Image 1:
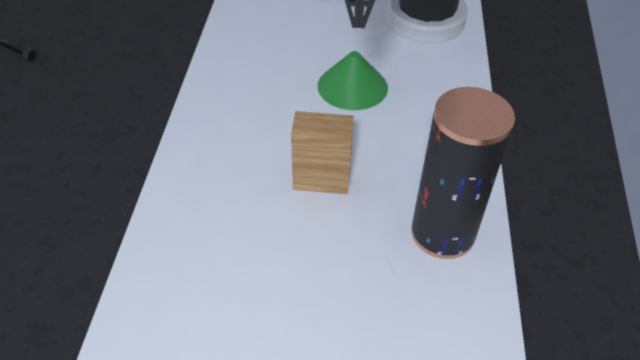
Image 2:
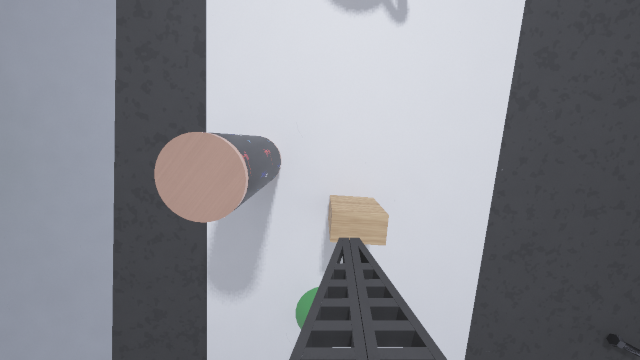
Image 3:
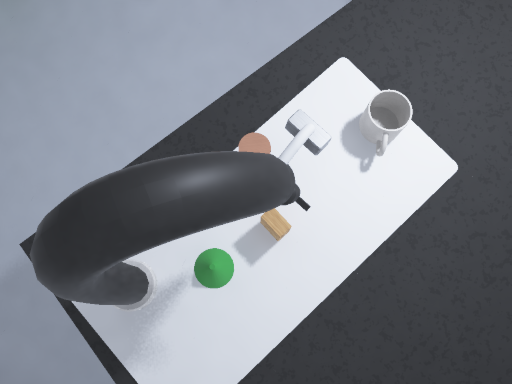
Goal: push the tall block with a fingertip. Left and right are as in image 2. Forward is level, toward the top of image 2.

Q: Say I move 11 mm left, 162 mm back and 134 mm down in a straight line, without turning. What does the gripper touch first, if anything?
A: Nothing
